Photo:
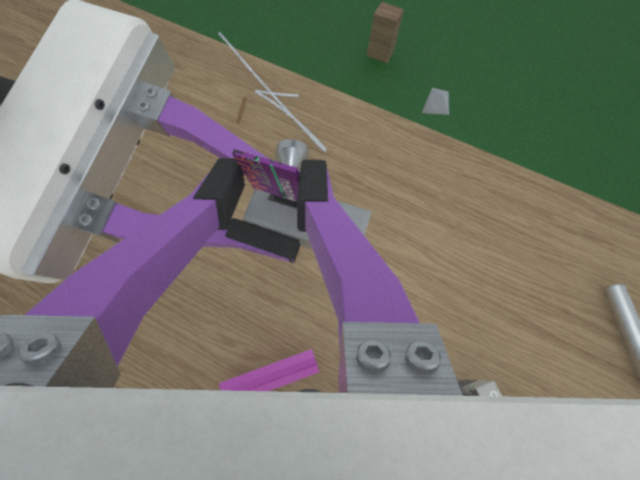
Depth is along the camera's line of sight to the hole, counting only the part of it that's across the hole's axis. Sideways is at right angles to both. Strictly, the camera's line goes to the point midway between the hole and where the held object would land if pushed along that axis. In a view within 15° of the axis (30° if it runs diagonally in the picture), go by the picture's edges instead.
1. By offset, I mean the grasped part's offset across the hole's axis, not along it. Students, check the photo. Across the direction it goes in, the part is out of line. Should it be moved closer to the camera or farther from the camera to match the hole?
Closer
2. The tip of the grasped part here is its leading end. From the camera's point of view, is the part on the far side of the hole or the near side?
The far side
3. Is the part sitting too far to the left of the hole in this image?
Yes
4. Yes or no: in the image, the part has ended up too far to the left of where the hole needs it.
Yes
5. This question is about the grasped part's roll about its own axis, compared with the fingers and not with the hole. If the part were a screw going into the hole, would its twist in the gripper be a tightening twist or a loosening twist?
It would be a tightening twist of 18 degrees.
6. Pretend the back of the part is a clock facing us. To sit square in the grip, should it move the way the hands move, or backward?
It should move backward, 18°.
